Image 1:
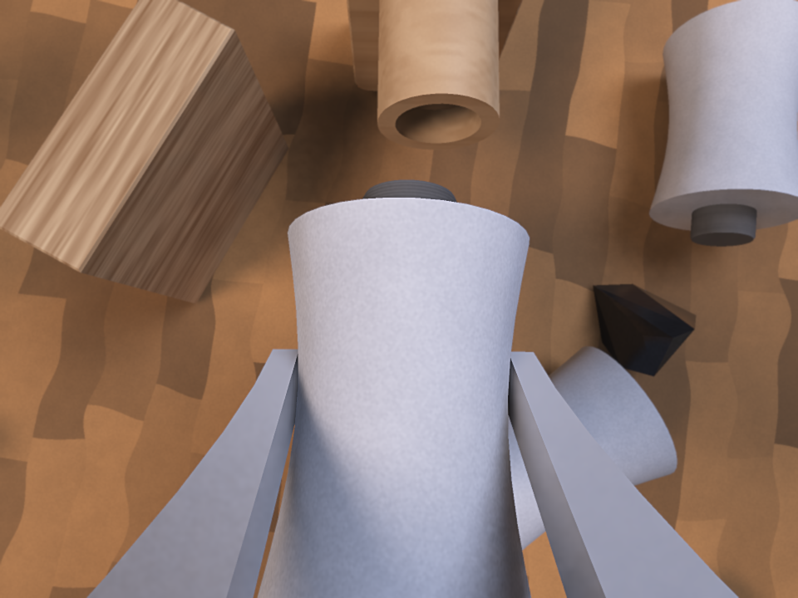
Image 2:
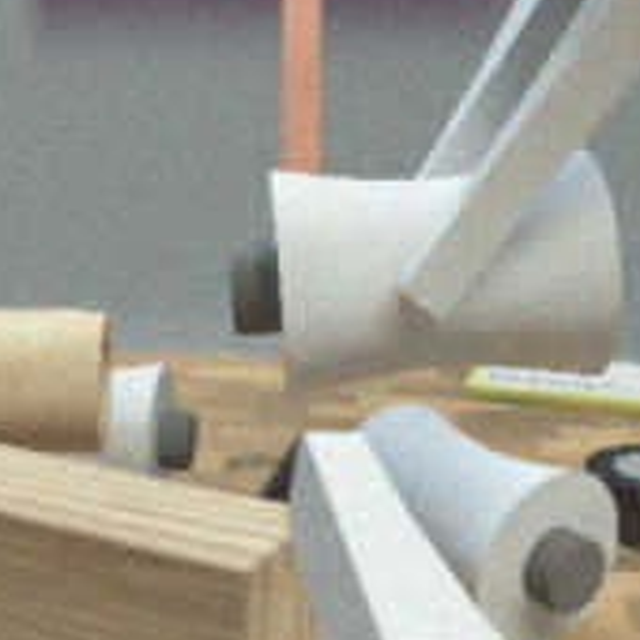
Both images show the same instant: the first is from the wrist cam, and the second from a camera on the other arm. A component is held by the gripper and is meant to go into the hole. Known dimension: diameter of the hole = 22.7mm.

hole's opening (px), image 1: (437, 125)
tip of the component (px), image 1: (409, 199)
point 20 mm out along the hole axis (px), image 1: (437, 198)
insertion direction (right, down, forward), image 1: [0.01, -0.99, 0.12]
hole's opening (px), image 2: (105, 383)
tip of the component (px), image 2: (232, 289)
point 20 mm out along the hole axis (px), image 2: (194, 385)
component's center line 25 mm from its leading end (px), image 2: (349, 280)
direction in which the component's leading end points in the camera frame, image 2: [-0.98, 0.07, 0.20]
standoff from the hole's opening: 28.0 mm
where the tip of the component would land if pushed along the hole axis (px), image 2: (101, 287)
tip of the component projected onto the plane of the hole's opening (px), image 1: (410, 74)
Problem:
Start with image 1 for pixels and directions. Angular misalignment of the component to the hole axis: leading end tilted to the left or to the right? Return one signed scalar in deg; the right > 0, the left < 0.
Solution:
1
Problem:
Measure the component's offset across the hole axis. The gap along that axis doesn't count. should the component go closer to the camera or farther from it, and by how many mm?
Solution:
farther from the camera, 24.0 mm
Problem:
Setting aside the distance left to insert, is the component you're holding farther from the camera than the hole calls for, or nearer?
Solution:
Nearer
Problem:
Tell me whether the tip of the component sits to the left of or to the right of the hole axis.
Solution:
left
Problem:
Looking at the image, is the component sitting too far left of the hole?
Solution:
Yes
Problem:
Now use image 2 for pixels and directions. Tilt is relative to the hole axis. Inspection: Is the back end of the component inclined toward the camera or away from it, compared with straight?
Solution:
The back end is inclined 3° toward the camera.
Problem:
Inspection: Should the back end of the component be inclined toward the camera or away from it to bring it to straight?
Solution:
The back end should be inclined 3° away from the camera.
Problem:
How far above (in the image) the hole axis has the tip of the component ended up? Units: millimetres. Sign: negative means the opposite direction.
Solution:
20.9
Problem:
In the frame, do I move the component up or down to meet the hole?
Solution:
down
